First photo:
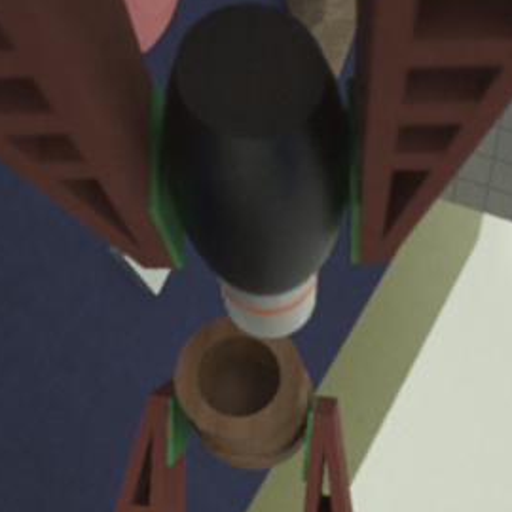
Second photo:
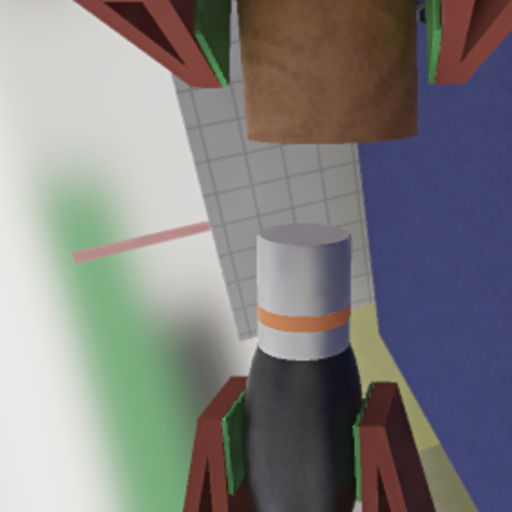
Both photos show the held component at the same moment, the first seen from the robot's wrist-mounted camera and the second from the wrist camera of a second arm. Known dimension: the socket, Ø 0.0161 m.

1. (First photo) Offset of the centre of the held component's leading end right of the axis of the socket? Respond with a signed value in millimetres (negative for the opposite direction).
10
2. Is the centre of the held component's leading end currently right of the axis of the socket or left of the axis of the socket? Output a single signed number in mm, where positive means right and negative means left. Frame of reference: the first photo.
10
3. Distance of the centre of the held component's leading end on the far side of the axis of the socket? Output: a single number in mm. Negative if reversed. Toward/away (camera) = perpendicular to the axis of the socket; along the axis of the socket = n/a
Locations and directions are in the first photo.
6
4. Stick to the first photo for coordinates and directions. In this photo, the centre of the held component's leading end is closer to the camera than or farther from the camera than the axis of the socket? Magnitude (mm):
Farther, 6 mm
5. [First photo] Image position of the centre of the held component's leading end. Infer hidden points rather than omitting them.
(269, 296)
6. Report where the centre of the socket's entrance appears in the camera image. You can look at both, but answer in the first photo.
(239, 376)
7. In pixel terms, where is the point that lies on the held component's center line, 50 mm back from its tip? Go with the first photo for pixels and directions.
(254, 117)
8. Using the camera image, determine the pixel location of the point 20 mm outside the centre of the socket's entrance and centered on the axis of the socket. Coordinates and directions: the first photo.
(223, 343)
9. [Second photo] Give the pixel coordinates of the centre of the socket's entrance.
(333, 134)
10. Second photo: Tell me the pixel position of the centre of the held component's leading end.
(304, 233)
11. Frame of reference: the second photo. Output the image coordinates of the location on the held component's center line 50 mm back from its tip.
(304, 498)
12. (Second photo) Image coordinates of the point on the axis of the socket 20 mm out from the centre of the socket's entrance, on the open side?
(339, 267)
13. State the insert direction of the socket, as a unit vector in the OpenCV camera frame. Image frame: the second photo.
[-0.01, -0.97, -0.26]
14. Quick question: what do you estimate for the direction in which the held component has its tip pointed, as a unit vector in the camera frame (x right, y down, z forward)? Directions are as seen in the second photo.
[0.04, -0.96, -0.27]
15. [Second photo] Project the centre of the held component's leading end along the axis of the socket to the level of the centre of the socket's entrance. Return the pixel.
(299, 128)
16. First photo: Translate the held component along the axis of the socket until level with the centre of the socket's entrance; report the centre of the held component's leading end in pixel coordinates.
(277, 329)
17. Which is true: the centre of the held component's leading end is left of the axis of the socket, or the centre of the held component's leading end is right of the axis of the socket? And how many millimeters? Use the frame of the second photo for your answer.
Left, 5 mm
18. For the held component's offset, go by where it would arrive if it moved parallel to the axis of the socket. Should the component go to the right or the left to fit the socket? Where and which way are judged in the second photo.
It should go to the right.
